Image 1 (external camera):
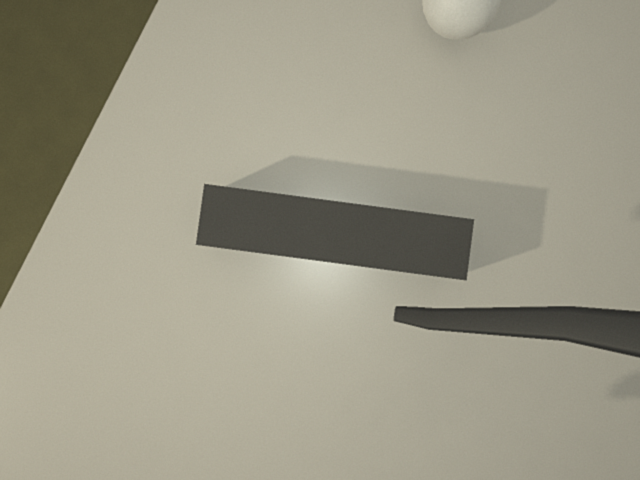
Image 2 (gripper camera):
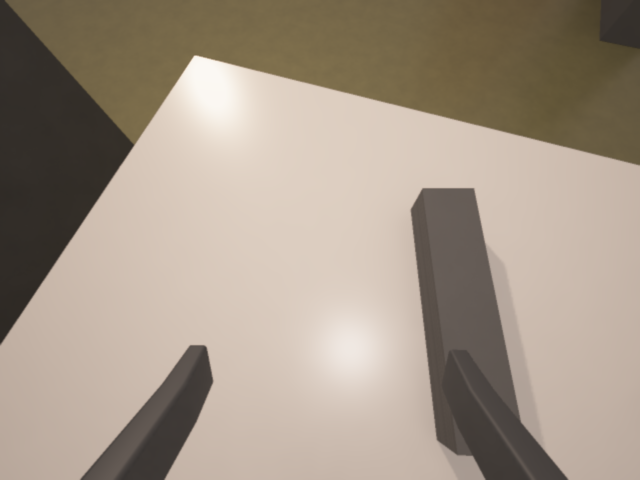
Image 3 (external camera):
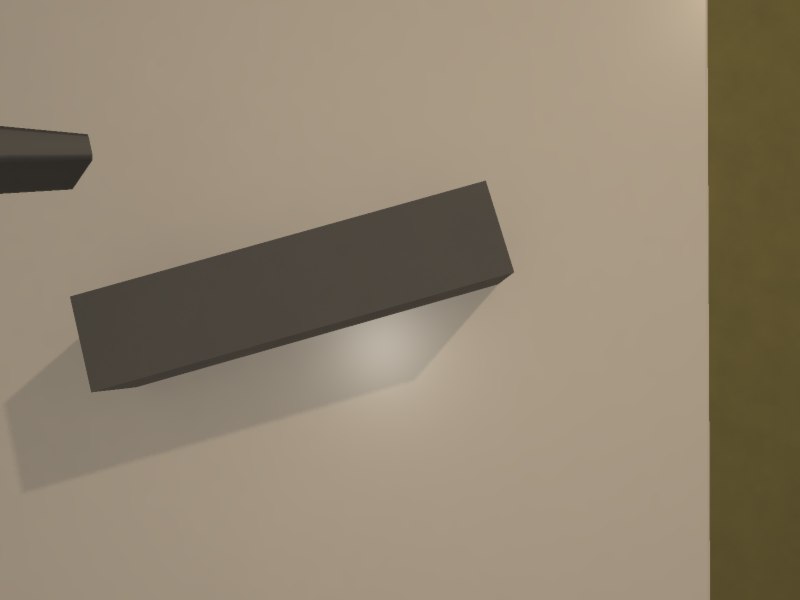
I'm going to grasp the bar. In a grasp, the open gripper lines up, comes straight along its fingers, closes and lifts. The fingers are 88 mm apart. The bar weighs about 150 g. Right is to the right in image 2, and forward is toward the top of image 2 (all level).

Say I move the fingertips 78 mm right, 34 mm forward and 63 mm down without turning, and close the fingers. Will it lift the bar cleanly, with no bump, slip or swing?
Yes.

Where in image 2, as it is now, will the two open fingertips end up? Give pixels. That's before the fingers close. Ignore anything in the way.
[383, 303] and [531, 305]

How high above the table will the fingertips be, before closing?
24 mm

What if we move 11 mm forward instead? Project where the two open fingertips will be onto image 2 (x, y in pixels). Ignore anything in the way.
[213, 335] and [440, 339]

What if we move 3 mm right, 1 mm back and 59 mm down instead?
[252, 365] and [412, 369]
